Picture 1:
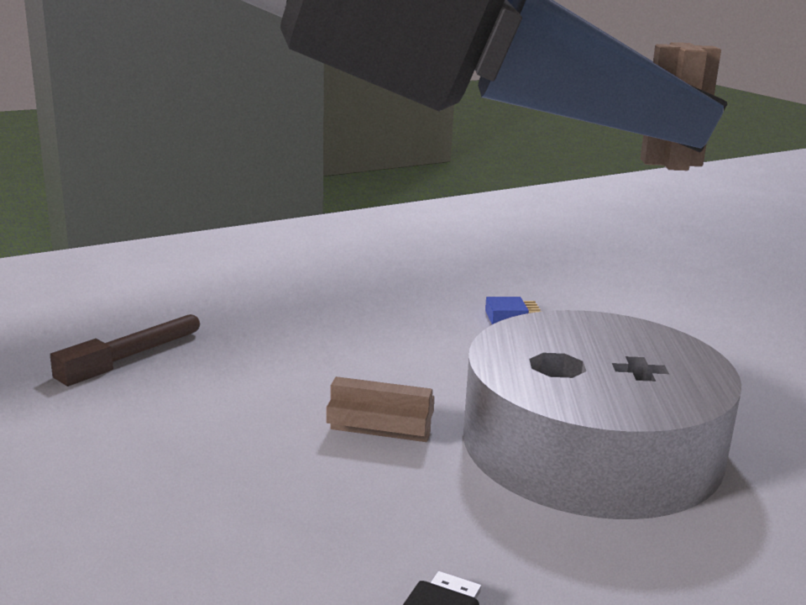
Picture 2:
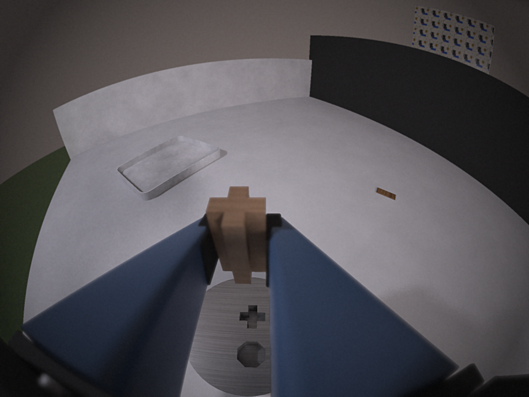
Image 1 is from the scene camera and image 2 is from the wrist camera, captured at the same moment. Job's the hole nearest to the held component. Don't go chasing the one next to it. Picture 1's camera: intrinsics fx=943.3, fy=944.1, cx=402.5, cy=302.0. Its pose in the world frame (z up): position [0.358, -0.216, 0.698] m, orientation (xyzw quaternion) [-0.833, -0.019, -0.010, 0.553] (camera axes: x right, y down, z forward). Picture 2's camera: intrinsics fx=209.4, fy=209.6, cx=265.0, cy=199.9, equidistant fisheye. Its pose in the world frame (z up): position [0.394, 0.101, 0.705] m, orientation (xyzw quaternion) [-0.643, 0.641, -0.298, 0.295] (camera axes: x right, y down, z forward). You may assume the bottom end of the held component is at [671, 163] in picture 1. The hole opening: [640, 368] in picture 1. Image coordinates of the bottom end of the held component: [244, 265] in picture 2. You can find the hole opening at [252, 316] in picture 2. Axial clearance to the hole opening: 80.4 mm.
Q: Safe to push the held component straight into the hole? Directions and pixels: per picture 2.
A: Yes. It's lined up and straight, so guide it straight in.

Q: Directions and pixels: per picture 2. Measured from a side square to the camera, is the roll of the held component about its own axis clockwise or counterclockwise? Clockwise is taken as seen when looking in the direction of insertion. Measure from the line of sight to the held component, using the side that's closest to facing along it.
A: Clockwise
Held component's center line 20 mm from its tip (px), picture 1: [679, 106]
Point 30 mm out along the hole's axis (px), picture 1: [651, 296]
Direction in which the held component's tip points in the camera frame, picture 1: [-0.03, 0.92, 0.38]
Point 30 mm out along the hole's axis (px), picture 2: [250, 303]
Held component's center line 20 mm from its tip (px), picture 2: [240, 240]
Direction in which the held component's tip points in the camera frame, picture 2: [0.00, 0.76, 0.65]
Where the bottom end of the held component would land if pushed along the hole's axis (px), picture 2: [252, 316]
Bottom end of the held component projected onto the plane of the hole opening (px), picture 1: [640, 368]
